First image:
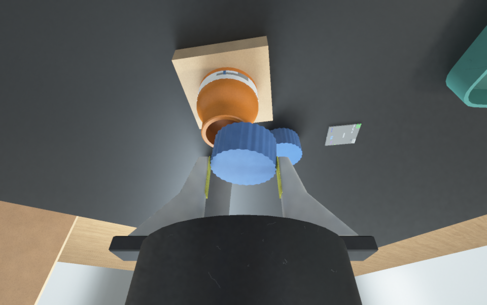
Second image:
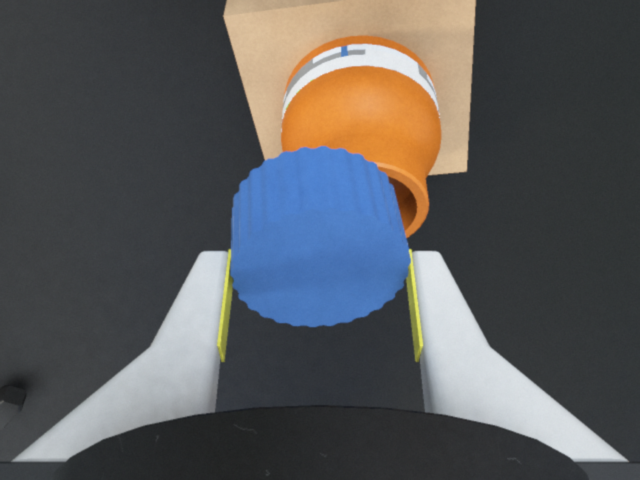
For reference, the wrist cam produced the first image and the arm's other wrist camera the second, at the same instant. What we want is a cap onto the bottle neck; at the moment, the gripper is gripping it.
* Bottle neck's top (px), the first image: (226, 134)
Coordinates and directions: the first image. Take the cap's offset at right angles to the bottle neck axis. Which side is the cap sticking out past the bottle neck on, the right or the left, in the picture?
right
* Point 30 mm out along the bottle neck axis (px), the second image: (368, 322)
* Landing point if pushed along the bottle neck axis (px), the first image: (245, 138)
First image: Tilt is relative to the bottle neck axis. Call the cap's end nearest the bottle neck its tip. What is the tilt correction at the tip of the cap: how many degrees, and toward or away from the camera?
4° away from the camera
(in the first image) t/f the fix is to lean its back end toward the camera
true
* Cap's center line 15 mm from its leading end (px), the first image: (243, 164)
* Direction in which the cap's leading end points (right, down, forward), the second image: [-0.08, -0.72, 0.69]
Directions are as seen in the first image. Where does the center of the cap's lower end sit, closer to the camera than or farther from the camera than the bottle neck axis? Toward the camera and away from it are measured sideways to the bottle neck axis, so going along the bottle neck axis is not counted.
Farther
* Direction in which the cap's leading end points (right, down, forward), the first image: [0.08, -0.80, 0.59]
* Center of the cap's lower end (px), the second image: (314, 211)
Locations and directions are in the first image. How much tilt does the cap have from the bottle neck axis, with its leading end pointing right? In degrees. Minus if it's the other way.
5
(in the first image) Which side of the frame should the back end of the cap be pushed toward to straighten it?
Right
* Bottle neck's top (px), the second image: (363, 211)
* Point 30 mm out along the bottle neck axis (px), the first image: (224, 177)
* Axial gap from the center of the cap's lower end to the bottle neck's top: 3.6 mm
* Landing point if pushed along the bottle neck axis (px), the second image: (314, 200)
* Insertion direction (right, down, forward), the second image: [0.01, -0.77, 0.64]
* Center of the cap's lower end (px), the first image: (245, 143)
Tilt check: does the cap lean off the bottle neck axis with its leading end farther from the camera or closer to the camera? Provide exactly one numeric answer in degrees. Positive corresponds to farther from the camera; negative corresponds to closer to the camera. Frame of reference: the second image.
3
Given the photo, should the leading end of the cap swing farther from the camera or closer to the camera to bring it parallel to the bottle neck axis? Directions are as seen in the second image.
Closer
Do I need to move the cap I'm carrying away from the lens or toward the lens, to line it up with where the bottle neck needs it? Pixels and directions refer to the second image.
I need to move it away from the lens.
